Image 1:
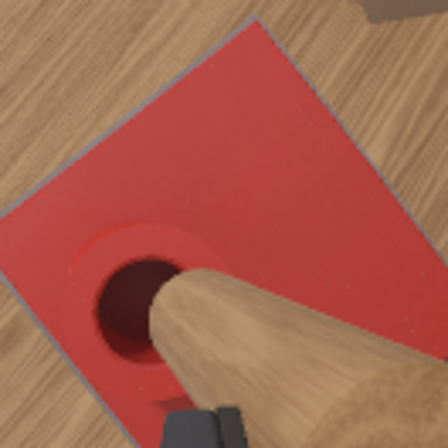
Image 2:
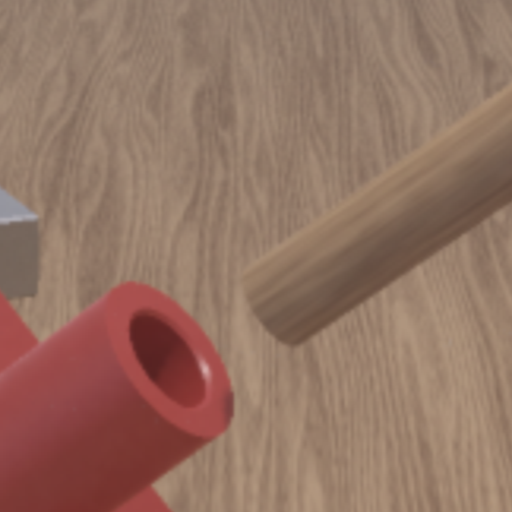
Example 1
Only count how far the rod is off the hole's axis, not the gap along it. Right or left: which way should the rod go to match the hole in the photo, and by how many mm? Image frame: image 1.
Left, 8.1 mm

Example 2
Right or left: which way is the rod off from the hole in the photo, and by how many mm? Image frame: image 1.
Right, 8.1 mm

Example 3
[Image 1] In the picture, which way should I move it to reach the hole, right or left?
left

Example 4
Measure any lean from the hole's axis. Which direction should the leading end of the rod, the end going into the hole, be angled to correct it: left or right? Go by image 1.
right

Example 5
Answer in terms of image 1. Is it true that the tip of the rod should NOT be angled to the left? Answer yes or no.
yes
